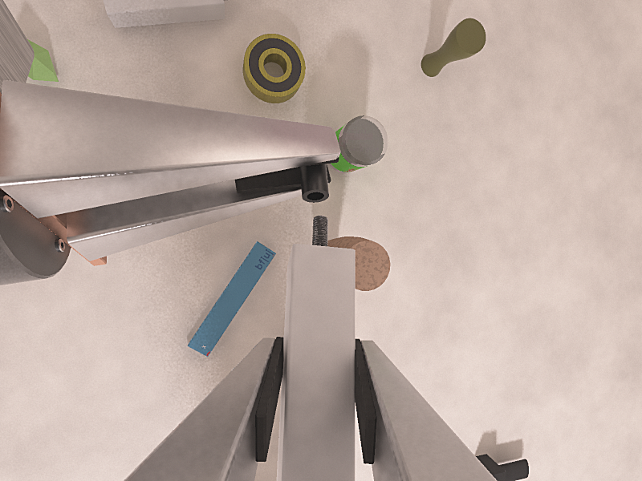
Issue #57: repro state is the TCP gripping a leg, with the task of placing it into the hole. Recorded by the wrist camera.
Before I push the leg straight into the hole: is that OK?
Not yet. Tilt the leg's rear end 5.8 degrees to the right and 5.0 degrees away from the viewer, pivoting on its tip. Move the leg 0.001 m to the left. Then push it straight in.

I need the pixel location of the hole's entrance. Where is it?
(315, 196)

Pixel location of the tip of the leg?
(320, 218)

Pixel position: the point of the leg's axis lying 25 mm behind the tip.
(318, 279)

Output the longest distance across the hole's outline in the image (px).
17

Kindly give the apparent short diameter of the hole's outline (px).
8

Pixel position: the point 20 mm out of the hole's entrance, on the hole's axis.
(319, 243)

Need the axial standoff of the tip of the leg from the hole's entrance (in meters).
0.010

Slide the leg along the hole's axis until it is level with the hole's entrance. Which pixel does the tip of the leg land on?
(318, 196)

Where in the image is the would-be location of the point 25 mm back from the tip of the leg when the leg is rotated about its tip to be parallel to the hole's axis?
(326, 281)
